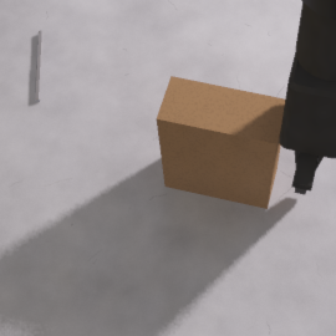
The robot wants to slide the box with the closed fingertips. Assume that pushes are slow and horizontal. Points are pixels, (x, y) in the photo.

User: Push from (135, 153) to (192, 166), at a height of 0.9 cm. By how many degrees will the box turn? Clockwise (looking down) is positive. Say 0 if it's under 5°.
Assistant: 0
